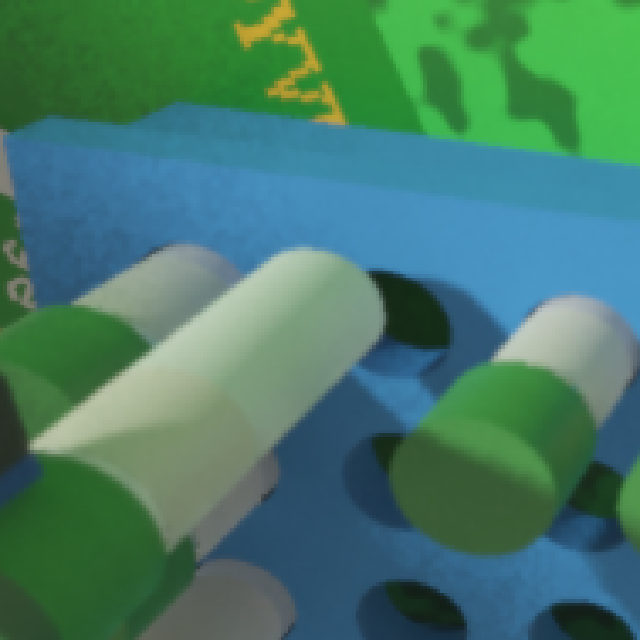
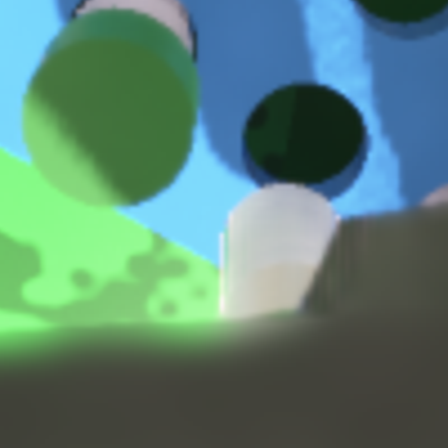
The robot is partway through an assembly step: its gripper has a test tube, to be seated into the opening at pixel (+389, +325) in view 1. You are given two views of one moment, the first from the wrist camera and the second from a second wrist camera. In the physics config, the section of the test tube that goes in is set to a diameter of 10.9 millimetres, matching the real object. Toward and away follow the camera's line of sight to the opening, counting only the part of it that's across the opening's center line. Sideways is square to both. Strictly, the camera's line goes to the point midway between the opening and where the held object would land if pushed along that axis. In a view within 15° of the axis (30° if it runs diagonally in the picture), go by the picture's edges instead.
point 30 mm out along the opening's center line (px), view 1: (196, 502)
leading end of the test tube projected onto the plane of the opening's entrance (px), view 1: (371, 263)
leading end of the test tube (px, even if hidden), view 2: (283, 240)
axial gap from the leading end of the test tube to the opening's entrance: 8.0 mm
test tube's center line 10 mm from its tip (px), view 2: (286, 279)
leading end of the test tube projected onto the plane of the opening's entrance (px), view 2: (282, 209)
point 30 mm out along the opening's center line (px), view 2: (316, 268)
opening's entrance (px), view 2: (305, 145)
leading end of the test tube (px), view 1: (326, 300)
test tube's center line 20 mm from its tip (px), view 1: (187, 422)
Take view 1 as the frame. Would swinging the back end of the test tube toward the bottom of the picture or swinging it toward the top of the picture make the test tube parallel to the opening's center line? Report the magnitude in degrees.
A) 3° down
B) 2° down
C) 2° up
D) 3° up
C
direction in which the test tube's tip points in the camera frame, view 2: [-0.02, -0.45, 0.89]
